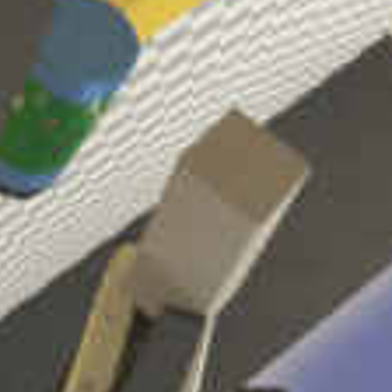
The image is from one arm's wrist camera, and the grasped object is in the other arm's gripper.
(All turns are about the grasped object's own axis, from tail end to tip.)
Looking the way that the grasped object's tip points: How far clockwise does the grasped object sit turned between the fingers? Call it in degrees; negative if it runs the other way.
-24
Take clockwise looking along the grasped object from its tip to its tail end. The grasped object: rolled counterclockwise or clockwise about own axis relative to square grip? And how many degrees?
24° clockwise
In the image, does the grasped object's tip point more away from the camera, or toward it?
toward
